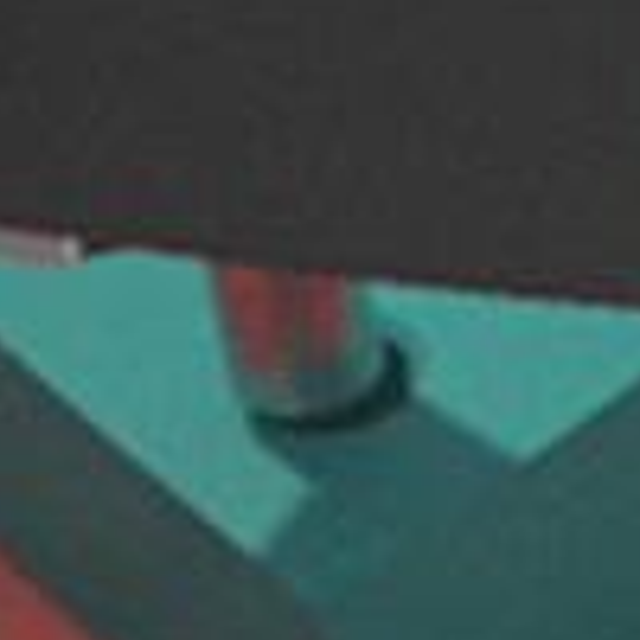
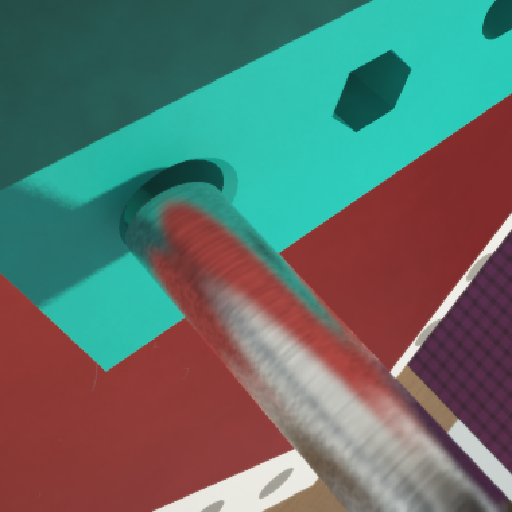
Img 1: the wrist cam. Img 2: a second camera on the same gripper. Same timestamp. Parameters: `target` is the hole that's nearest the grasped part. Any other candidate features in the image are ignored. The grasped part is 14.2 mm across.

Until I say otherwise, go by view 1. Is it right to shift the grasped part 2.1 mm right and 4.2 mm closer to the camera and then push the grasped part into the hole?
No. That move goes the wrong way. Shift the grasped part 2.1 mm right and 4.2 mm farther from the camera. Then guide it straight in.
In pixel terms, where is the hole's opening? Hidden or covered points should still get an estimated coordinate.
(328, 368)
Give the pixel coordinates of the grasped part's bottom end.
(307, 375)
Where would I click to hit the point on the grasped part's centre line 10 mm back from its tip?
(289, 290)
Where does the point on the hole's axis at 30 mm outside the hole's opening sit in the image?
(277, 102)
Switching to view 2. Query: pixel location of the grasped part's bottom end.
(170, 214)
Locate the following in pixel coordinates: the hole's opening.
(182, 205)
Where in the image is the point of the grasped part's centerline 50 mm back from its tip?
(400, 472)
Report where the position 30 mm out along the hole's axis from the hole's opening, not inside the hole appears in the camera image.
(304, 341)
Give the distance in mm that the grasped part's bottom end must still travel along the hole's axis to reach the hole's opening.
3.1 mm
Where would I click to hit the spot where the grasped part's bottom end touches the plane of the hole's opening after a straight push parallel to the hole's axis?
(158, 200)
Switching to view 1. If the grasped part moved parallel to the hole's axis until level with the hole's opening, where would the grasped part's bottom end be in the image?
(312, 401)
